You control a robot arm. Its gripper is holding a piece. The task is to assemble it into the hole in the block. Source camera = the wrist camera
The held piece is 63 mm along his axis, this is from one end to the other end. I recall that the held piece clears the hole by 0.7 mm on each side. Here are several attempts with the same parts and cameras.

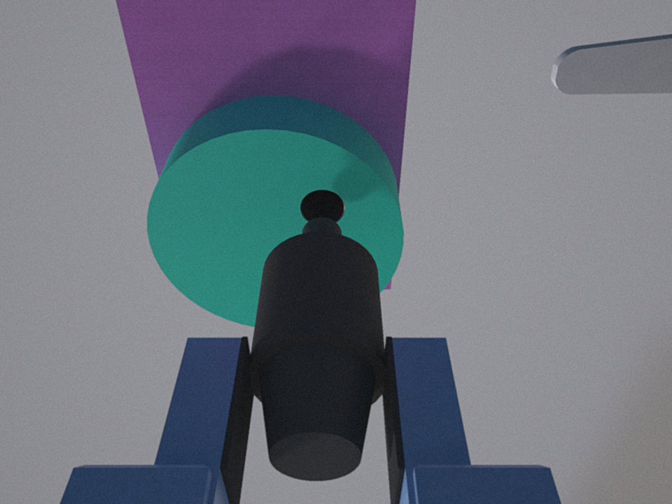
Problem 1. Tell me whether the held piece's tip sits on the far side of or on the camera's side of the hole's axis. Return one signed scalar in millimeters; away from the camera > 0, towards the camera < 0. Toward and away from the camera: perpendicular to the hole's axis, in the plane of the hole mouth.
0

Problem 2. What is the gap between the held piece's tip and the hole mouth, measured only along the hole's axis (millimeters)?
11 mm

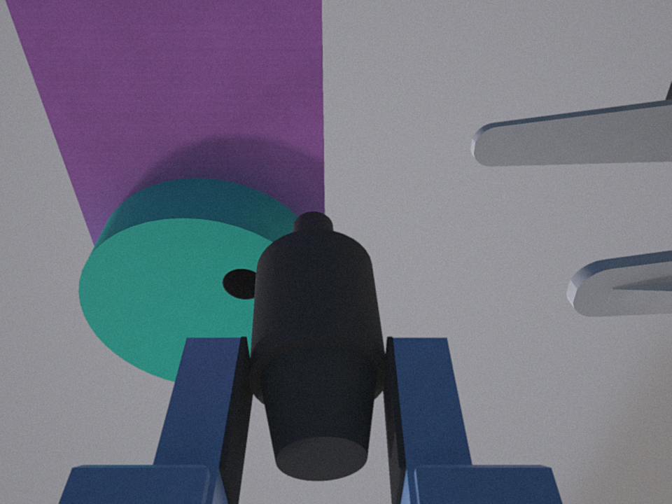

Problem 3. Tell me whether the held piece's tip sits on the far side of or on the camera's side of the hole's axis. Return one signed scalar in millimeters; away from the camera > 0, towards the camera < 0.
-27

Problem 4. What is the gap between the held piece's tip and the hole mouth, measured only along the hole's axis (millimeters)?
4 mm

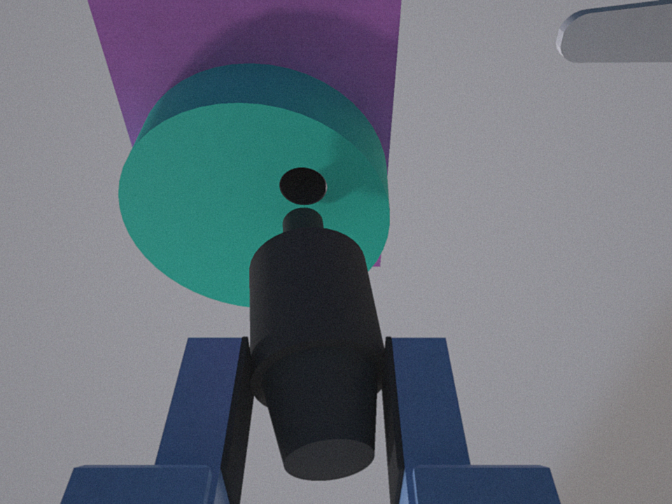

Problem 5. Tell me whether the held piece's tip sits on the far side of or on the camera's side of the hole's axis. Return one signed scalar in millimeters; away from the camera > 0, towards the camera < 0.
5

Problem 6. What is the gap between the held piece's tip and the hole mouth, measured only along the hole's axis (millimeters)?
8 mm

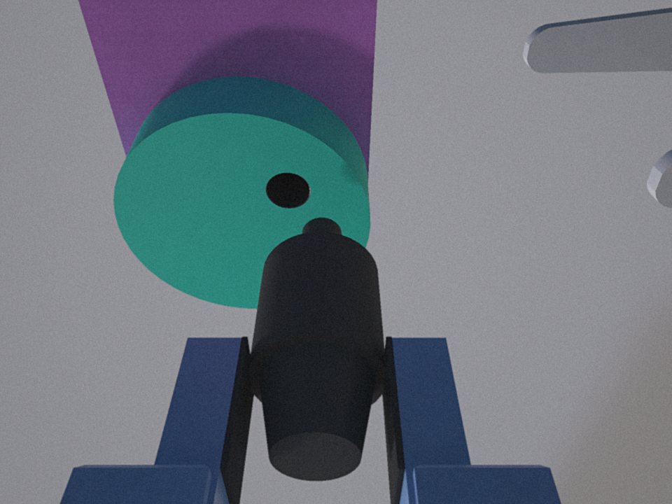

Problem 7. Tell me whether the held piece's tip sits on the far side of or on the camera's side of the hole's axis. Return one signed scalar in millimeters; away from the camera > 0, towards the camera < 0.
2

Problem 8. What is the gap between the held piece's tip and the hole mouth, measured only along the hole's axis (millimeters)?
14 mm

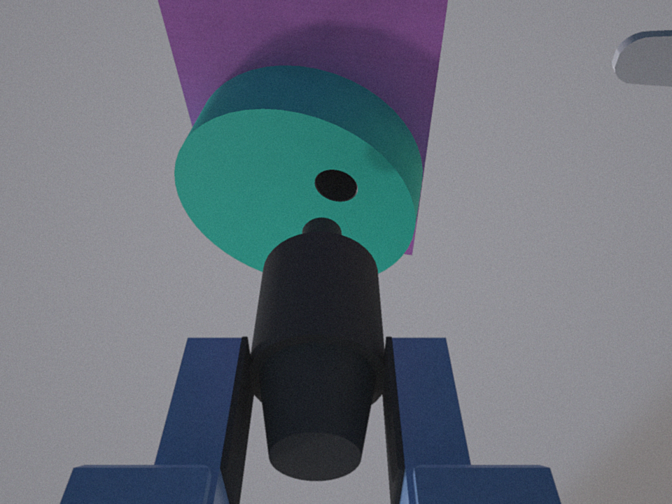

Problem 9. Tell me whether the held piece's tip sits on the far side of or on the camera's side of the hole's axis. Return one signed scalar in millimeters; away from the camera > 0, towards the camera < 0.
0

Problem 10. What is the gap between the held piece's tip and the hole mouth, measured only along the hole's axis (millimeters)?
17 mm

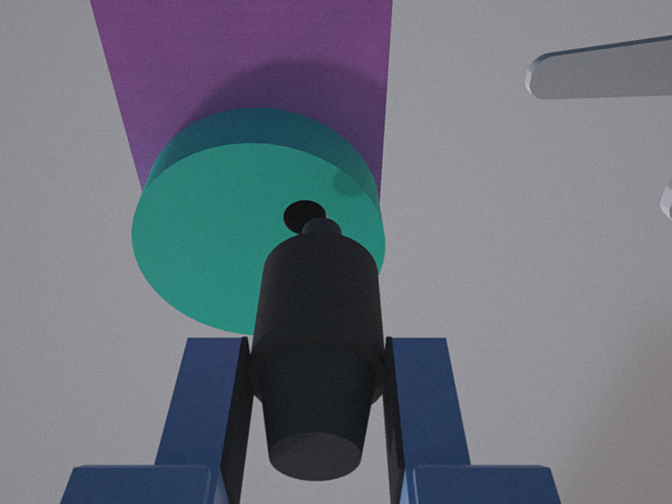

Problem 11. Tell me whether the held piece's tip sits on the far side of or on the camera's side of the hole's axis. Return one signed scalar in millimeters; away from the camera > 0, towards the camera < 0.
-4

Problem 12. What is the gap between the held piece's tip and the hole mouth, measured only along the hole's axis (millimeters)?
11 mm

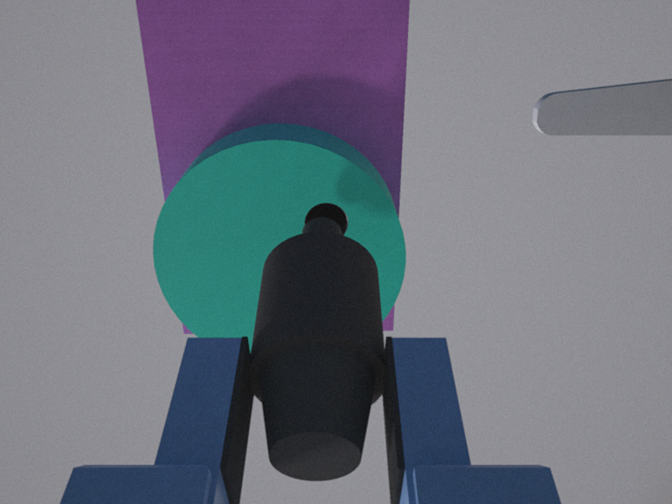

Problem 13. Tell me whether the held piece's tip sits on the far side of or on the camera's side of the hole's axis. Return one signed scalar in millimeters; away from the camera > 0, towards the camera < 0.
-3

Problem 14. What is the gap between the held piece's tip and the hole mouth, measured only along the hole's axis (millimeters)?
13 mm
